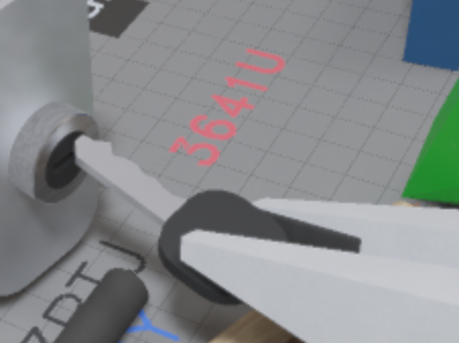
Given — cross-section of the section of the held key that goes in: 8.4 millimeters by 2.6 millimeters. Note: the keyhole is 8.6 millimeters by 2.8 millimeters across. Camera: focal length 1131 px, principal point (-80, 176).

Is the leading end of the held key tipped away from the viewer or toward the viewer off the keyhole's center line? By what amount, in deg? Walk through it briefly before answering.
If it were straight, the held key would be seen about 58° from end-on
It's seen about 69° from end-on
Its tail end leans 69 - 58 = 11° away from the viewer, so its leading end points toward the viewer
Final answer: toward, 11°
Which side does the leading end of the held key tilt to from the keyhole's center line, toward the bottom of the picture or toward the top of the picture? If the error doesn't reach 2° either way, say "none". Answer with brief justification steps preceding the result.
Leading end at (78, 141)
30 mm back along its center line: (187, 220)
If it were straight, that would be at (189, 200)
The difference has a component of 18.9 px toward the bottom of the picture
At about 4.86 px/mm, that's 18.9 / 4.86 = 3.9 mm
Its tail end leans asin(3.9 / 30) = 7° that way, so its leading end points toward the top of the picture
Final answer: up
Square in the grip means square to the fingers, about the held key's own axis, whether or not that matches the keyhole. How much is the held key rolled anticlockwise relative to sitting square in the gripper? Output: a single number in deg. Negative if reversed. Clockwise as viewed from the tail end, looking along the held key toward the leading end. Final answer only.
23
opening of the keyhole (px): (67, 160)
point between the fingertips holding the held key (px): (219, 225)
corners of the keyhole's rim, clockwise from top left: (53, 165), (79, 145), (80, 154), (54, 174)
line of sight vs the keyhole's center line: 58°
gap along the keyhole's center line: 1.0 mm
